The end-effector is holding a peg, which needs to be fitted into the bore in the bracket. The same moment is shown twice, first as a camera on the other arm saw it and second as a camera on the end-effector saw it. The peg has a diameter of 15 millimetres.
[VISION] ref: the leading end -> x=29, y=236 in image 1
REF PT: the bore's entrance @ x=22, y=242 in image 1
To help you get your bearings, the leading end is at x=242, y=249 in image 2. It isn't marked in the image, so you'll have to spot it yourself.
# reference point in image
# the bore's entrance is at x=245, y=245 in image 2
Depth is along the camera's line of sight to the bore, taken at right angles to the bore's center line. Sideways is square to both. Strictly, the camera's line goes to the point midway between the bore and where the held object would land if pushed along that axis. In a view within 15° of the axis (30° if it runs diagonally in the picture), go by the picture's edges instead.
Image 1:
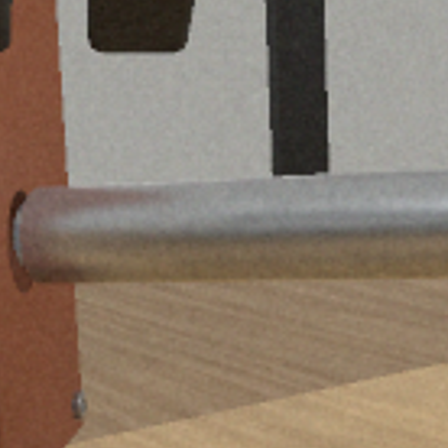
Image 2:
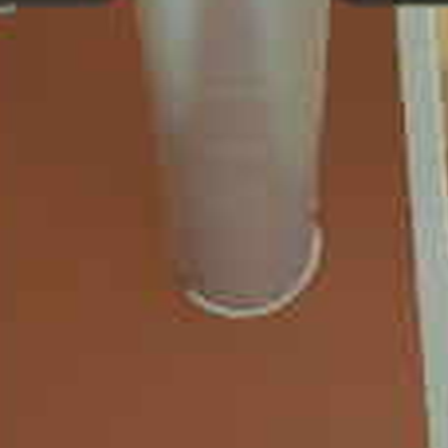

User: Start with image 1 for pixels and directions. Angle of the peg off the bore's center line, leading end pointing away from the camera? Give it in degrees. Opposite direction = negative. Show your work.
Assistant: If it were straight, the peg would be seen about 74° from end-on
It's seen about 65° from end-on
Its back end leans 74 - 65 = 9° toward the camera, so its leading end points away from the camera
Final answer: 9
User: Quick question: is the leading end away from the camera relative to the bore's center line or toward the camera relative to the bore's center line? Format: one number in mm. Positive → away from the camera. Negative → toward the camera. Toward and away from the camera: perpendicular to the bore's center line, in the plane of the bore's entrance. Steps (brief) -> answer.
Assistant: Image 1: leading end at x=29, y=236, bore at x=22, y=242
Image 2: leading end at x=242, y=249, bore at x=245, y=245
Let g be the gap along the axis, d the offset away from image 1's camera, and s the offset downward in image 1
s ≈ -0.9 mm
In image 1 it looks 1.0 mm out along the axis: 0.96 g + 0.28 d = 1.0
In image 2 it looks -0.5 mm across the axis (right is positive): -0.87 d + 0.49 s = -0.5
Solving: g = 1.0 mm, d = 0.1 mm
Final answer: 0.1
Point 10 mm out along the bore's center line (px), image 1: x=85, y=239
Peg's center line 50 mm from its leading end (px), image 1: x=352, y=226
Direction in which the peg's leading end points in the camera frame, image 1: [-0.92, 0.01, 0.39]
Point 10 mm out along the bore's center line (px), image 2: x=228, y=211
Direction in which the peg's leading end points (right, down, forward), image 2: [0.00, 0.28, 0.96]
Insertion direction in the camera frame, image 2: [0.16, 0.28, 0.95]
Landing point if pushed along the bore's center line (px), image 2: x=243, y=252
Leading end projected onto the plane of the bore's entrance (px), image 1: x=22, y=236
